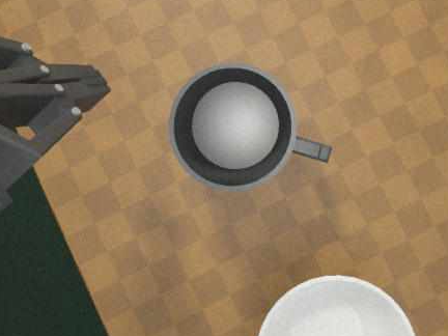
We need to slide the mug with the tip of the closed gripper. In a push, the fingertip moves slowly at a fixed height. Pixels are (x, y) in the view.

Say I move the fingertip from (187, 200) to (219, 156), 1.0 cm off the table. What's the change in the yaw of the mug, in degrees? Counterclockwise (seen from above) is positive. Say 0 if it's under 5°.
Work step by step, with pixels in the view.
In the view, it goes mostly up.
The center of mass is at (241, 127).
The push's line passes through the center of mass.
Pushing up, through the center of mass, slides it with almost no turn.
Answer: 0
